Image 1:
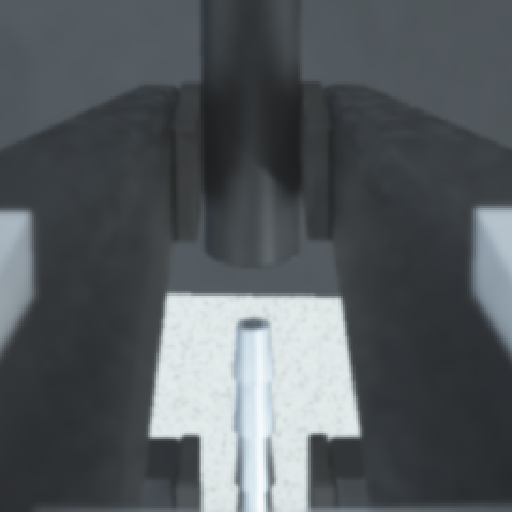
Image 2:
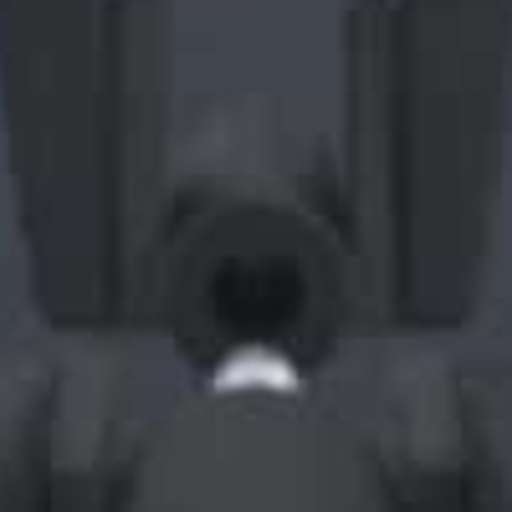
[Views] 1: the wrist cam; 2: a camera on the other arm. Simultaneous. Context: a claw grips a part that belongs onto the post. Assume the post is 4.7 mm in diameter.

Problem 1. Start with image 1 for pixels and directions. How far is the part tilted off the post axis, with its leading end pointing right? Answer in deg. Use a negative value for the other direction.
0
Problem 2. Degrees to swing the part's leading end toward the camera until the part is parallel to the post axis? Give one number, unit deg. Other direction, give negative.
0
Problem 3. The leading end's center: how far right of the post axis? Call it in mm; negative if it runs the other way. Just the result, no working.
+0.1
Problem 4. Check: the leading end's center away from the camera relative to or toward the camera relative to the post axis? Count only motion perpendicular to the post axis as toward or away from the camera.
Toward
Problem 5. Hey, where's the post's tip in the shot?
(253, 324)
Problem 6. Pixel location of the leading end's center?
(253, 250)
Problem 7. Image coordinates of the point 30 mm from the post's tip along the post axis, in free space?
(250, 51)
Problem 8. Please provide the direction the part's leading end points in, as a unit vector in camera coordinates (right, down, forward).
[0.01, 0.99, 0.11]
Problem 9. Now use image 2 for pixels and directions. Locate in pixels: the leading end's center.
(257, 294)
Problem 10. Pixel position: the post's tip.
(255, 384)
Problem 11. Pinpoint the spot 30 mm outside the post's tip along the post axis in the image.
(255, 264)
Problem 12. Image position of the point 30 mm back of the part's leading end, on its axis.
(256, 194)
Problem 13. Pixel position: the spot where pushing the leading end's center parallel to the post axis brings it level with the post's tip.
(257, 332)
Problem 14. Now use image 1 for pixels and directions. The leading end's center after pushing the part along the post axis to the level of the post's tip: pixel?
(253, 334)
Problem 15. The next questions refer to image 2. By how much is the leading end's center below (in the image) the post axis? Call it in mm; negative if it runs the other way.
-2.6
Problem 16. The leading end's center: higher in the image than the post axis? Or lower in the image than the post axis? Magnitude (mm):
Higher, 2.6 mm
